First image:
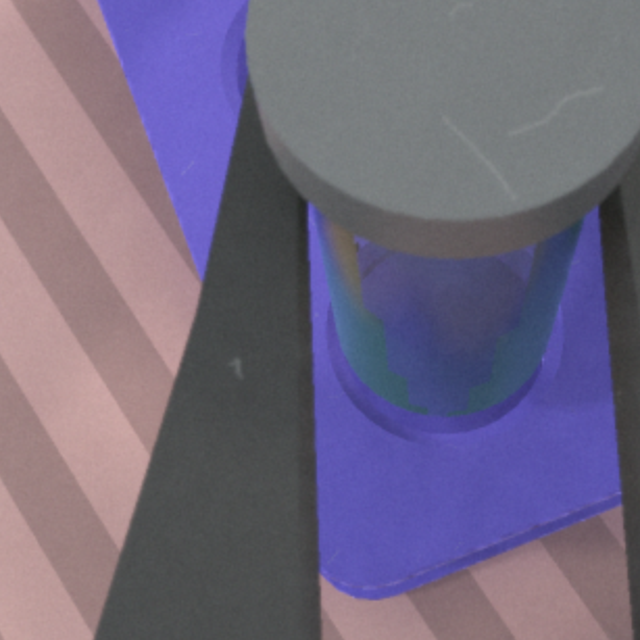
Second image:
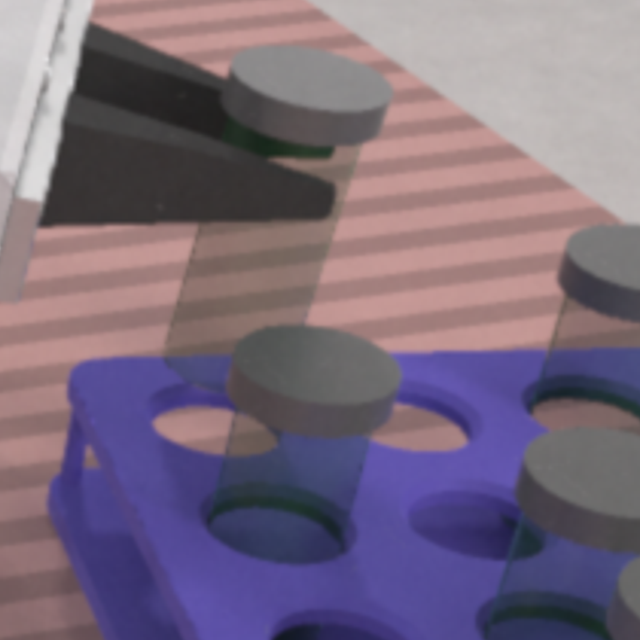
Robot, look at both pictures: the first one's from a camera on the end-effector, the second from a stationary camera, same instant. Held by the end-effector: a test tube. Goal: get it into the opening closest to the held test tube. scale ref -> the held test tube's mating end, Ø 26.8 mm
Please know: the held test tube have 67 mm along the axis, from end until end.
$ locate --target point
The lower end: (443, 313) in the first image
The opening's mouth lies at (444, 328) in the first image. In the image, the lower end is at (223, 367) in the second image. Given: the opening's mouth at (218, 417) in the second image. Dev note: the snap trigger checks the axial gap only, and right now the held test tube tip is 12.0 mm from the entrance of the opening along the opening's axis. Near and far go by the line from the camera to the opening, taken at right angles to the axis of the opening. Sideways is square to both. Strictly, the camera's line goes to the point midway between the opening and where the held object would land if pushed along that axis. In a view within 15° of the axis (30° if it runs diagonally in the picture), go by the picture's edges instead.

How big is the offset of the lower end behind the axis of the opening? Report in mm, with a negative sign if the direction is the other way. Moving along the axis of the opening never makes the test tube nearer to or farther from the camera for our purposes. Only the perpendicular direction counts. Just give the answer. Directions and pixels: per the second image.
0.6
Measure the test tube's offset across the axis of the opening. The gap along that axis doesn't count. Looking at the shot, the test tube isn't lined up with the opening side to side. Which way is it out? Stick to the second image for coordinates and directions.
Left
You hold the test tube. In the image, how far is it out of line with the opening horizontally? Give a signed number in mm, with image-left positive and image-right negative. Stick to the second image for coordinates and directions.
+1.2 mm
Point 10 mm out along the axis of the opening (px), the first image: (447, 308)
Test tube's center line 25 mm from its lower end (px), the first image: (446, 237)
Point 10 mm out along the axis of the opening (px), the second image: (227, 378)
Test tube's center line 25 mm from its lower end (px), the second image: (254, 264)
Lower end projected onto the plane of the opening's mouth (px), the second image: (213, 415)
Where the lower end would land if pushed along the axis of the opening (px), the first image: (440, 337)
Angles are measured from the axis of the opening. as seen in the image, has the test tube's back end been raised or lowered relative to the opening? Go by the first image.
it's been raised.
